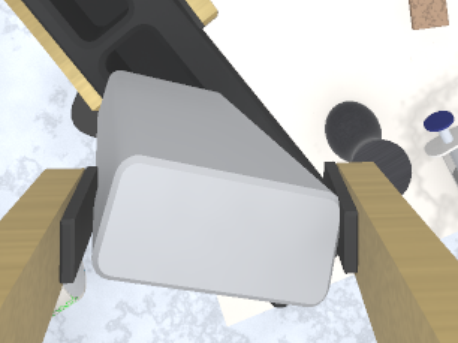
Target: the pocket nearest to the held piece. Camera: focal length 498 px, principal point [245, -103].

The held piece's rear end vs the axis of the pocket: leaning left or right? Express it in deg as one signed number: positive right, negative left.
6.6
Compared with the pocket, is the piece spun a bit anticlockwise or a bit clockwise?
anticlockwise
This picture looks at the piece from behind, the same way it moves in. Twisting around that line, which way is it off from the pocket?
Counterclockwise.
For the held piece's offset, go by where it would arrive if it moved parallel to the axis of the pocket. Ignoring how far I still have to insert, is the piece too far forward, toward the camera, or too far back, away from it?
It's too far back.
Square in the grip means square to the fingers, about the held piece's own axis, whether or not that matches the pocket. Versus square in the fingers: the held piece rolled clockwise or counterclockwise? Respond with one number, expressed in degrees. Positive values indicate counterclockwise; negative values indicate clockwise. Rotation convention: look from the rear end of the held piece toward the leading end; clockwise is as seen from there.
-14.8
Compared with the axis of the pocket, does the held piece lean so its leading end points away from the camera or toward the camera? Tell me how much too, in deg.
Away, 5.5°
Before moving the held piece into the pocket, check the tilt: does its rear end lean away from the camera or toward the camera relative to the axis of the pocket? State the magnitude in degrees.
Toward, 5.5°
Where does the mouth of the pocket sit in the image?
[161, 91]
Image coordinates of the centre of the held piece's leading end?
[162, 108]
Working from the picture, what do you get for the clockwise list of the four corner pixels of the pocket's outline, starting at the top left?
[99, 63], [145, 24], [221, 118], [177, 158]
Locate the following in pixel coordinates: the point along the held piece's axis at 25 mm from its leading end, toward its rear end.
[173, 128]
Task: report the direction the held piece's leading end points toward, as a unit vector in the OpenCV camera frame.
[-0.27, 0.18, 0.95]
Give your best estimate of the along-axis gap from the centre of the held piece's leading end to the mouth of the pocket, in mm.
3 mm
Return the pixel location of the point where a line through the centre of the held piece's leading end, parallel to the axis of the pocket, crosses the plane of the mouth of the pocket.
[162, 105]
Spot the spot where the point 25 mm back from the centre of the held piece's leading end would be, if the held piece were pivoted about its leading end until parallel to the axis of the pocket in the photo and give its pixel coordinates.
[162, 138]
